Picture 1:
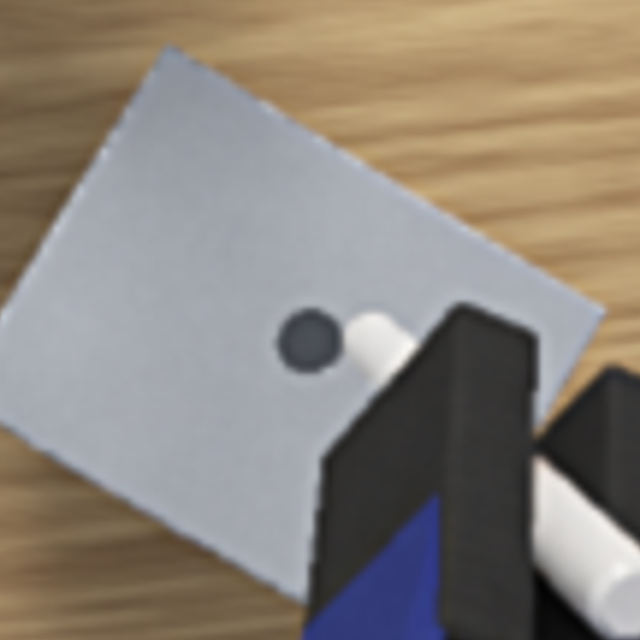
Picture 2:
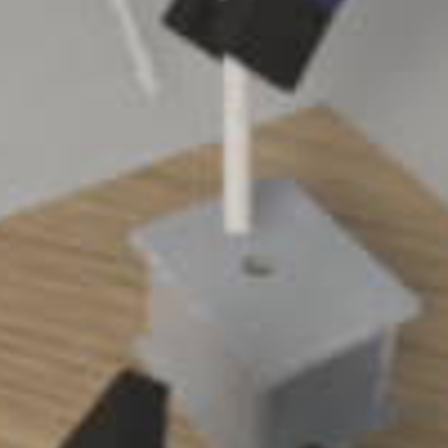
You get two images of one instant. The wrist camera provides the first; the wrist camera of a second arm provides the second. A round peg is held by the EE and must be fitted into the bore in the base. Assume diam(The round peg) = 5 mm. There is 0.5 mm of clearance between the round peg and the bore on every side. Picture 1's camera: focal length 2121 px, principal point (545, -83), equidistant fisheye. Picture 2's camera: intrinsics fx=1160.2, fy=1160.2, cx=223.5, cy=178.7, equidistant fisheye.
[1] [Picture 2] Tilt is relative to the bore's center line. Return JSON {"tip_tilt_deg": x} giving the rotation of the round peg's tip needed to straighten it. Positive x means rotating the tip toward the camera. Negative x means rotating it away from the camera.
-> {"tip_tilt_deg": -12.4}
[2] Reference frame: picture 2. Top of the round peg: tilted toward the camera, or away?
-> Away
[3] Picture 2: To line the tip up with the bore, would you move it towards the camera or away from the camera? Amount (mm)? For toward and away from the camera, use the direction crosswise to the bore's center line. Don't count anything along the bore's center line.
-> Towards, 1.2 mm
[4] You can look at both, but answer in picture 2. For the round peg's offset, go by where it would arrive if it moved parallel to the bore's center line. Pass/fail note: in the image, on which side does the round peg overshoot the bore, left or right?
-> Left
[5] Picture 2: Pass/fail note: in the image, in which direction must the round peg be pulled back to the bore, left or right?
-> Right
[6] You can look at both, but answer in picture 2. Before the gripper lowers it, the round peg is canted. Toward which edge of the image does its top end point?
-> Left
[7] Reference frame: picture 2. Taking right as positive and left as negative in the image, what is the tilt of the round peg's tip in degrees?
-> 2.3°
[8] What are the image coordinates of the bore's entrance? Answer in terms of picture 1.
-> (311, 342)
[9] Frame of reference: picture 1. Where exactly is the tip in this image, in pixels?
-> (369, 341)
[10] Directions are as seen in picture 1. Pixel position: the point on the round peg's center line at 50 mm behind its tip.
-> (558, 529)
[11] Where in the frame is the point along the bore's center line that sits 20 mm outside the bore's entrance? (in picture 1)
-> (332, 358)
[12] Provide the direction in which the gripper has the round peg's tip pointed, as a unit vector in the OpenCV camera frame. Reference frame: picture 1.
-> [-0.31, -0.05, 0.95]
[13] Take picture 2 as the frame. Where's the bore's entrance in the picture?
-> (258, 265)
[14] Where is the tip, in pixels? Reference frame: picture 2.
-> (237, 228)
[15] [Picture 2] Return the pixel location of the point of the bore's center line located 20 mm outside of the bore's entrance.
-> (262, 182)
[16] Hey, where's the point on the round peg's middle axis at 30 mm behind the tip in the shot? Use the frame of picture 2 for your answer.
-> (237, 76)
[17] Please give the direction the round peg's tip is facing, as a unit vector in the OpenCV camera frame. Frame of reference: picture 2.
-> [0.01, 0.90, 0.44]
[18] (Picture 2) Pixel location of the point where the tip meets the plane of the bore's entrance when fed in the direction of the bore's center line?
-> (236, 259)
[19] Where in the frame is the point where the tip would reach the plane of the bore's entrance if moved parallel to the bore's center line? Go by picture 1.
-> (360, 336)
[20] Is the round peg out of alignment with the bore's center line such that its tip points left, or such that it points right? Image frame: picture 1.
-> Left
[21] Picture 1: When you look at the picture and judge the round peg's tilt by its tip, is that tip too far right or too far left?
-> The tip is too far left.
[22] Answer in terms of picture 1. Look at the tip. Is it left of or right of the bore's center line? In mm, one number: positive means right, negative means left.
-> 4.3
